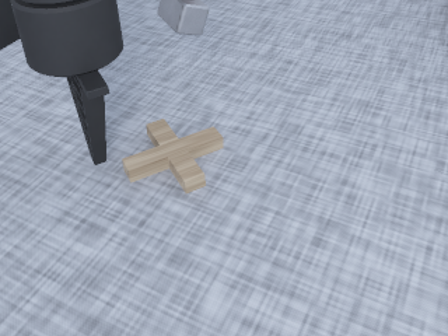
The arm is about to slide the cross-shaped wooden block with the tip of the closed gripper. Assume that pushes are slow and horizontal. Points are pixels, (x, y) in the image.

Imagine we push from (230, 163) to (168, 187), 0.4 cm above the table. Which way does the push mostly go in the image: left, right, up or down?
left

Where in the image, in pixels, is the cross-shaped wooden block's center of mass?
(174, 153)

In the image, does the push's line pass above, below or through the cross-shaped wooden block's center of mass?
Below it

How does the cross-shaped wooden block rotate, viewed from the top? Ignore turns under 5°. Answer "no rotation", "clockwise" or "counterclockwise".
clockwise
